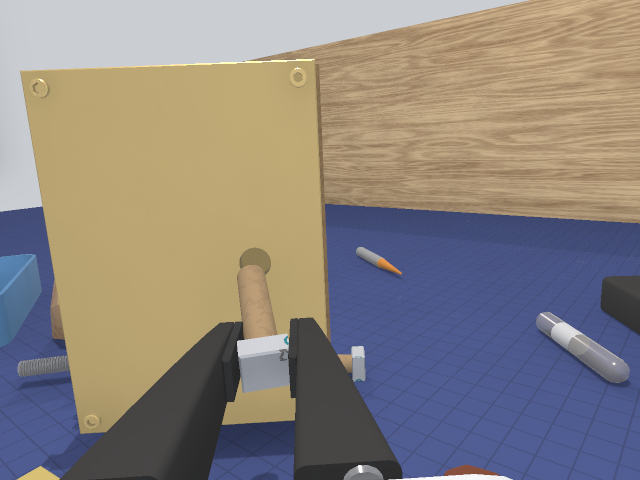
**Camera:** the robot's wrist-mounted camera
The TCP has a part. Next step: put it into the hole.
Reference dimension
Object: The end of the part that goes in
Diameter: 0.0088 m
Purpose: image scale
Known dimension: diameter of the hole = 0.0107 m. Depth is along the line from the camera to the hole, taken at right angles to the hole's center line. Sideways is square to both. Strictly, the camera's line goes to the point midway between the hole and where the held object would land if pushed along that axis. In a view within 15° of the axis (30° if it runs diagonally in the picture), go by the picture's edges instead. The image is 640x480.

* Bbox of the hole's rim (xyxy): [239, 247, 271, 278]
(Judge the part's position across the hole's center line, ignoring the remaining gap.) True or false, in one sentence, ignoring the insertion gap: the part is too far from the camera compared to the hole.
True, it is too far from the camera.
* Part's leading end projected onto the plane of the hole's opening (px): (253, 266)
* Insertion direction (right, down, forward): [-0.04, -0.20, 0.98]
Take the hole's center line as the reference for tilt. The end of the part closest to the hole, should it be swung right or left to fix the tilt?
It should be swung right.
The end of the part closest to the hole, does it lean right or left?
It leans left.
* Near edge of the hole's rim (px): (260, 248)
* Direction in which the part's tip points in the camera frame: [-0.21, -0.49, 0.84]
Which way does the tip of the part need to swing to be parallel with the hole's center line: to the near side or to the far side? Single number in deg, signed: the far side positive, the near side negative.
13.4
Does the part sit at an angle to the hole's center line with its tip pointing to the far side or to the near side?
Near side
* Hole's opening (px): (255, 263)
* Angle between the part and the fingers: 20.8°
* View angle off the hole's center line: 15.5°
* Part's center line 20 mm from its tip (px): (257, 314)
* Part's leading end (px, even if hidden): (250, 274)
